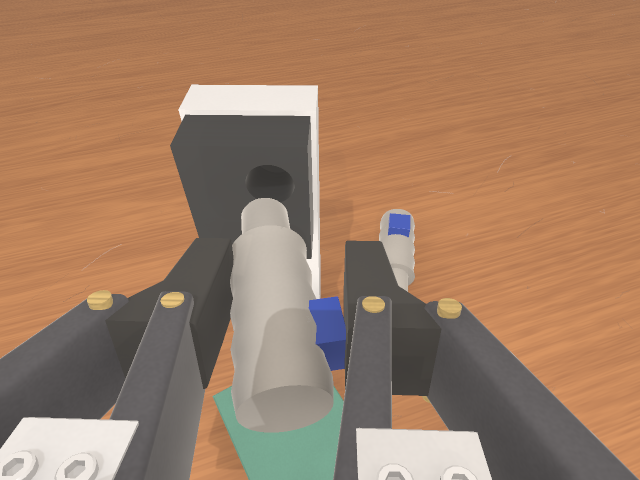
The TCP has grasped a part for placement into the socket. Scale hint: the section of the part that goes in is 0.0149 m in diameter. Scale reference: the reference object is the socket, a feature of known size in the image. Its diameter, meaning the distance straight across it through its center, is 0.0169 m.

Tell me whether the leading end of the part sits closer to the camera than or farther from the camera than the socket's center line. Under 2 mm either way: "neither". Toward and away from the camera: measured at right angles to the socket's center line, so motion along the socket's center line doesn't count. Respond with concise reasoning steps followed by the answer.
Leading end at (264, 215), socket at (270, 184)
Gap along the axis ≈ 15.3 mm
Pushed straight in, it lands at (270, 185)
Its miss has a component of 0.4 px farther from the camera
Scale that way ≈ 2.22 px/mm
Offset = 0.4 / 2.22 = 0.2 mm
Answer: neither
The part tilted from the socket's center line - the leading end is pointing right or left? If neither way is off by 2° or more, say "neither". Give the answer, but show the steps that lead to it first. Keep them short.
Leading end at (264, 215)
50 mm back along its center line: (278, 349)
If it were straight, that would be at (238, 358)
The difference has a component of 37.7 px right
At about 4.22 px/mm, that's 37.7 / 4.22 = 8.9 mm
Its back end leans asin(8.9 / 50) = 10° that way, so its leading end points left
Answer: left
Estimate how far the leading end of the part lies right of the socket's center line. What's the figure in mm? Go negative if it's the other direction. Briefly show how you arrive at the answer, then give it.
Leading end at (264, 215), socket at (270, 184)
Gap along the axis ≈ 15.3 mm
Pushed straight in, it lands at (270, 185)
Its miss has a component of 0.2 px right
Scale that way ≈ 2.91 px/mm
Offset = 0.2 / 2.91 = 0.1 mm
Answer: 0.1
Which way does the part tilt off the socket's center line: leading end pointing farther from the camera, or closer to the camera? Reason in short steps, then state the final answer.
If it were straight, the part would be seen about 44° from end-on
It's seen about 39° from end-on
Its back end leans 44 - 39 = 5° closer to the camera, so its leading end points farther from the camera
Answer: farther
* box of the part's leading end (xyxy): [242, 197, 286, 232]
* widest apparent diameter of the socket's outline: 49 px
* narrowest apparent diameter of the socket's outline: 37 px
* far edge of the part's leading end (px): (261, 231)
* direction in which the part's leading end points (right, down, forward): [-0.16, -0.67, 0.72]
